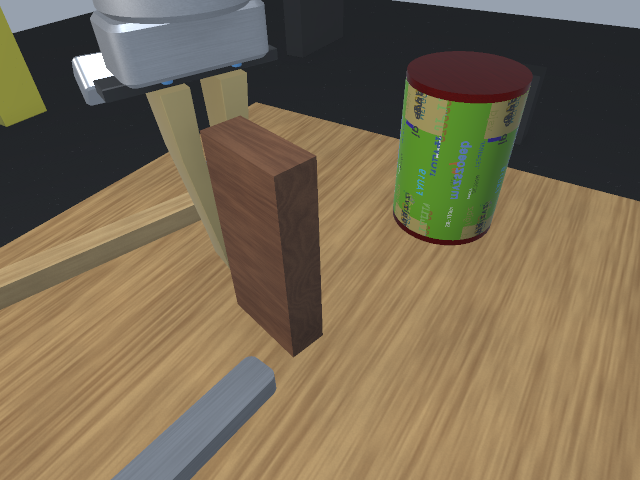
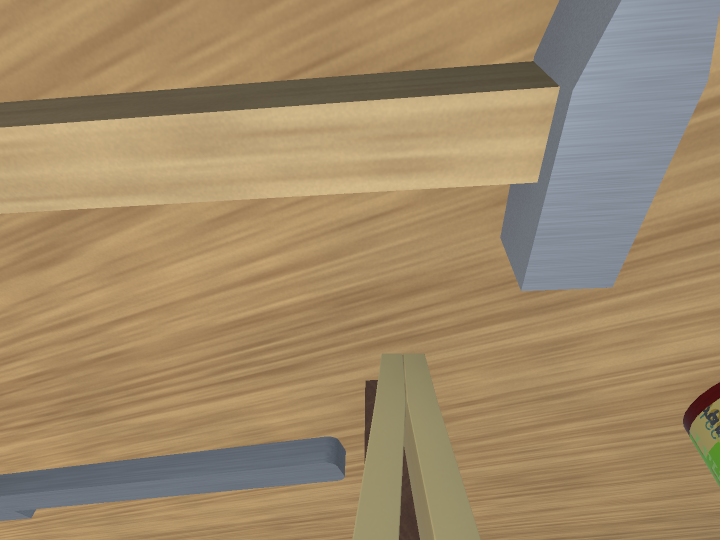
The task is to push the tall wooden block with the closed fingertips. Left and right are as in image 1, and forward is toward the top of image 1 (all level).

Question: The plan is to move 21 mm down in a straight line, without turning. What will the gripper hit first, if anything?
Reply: The table
